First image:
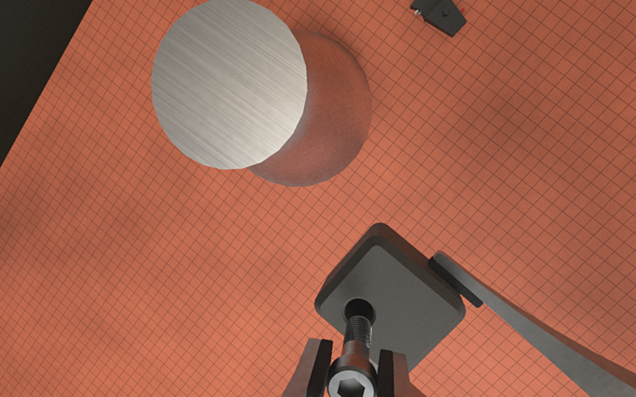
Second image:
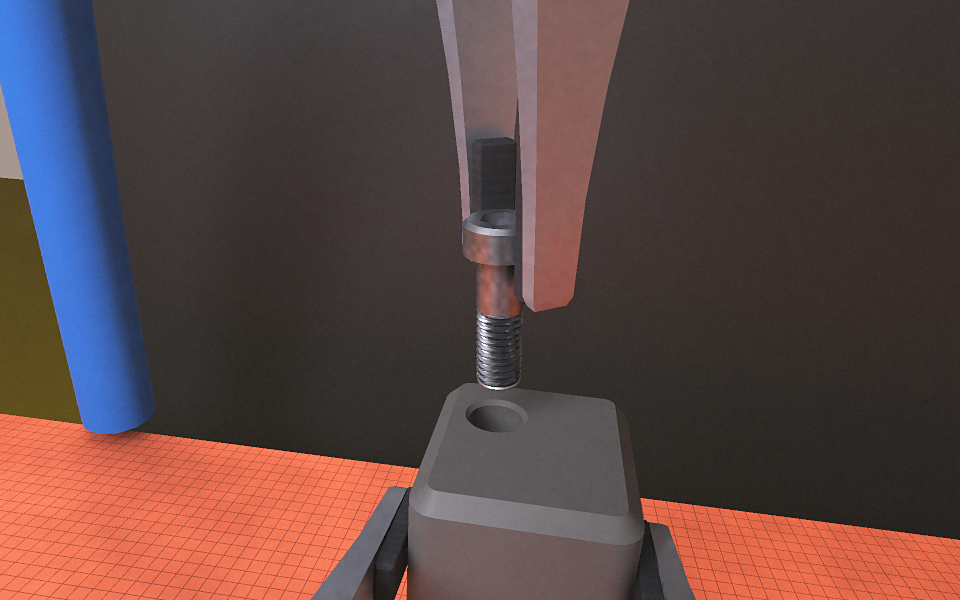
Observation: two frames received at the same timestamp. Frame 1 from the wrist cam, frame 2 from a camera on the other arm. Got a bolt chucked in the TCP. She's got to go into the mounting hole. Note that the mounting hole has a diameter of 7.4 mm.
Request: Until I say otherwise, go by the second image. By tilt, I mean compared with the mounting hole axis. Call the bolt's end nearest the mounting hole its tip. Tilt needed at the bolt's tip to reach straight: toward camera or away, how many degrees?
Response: Toward, 4°

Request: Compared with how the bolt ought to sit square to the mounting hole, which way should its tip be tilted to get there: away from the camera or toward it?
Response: Toward it

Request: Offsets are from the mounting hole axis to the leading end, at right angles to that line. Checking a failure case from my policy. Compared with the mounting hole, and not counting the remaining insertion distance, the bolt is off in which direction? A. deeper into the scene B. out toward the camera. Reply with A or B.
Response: B

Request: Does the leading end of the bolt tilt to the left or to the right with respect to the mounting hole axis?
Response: right
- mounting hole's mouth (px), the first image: (358, 313)
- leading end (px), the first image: (358, 326)
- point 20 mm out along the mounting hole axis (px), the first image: (349, 354)
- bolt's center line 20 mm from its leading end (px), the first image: (352, 382)
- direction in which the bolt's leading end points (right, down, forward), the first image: [0.16, -0.22, 0.96]
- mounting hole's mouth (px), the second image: (496, 415)
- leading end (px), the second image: (498, 379)
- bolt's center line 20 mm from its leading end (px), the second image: (501, 236)
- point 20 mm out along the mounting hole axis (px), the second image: (507, 277)
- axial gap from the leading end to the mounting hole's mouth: 6 mm
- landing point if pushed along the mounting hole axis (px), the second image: (495, 418)
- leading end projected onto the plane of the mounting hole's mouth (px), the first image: (361, 315)

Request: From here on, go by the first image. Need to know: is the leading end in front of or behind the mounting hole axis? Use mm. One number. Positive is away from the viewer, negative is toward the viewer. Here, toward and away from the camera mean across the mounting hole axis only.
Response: 0

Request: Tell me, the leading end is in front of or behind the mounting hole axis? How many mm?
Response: 0 mm

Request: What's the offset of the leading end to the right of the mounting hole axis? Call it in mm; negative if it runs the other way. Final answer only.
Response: 1

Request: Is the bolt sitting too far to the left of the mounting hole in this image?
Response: No
